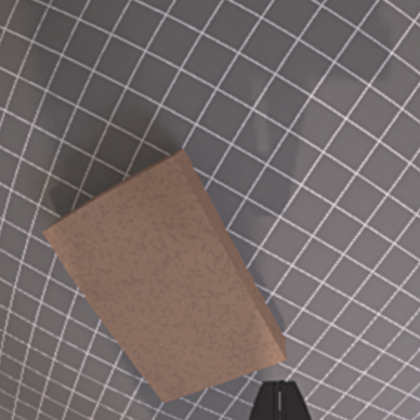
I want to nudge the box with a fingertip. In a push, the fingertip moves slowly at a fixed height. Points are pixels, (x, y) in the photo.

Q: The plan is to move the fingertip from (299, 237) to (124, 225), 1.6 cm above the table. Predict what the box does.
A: It slides, and turns counterclockwise by about 35° (seen from above).
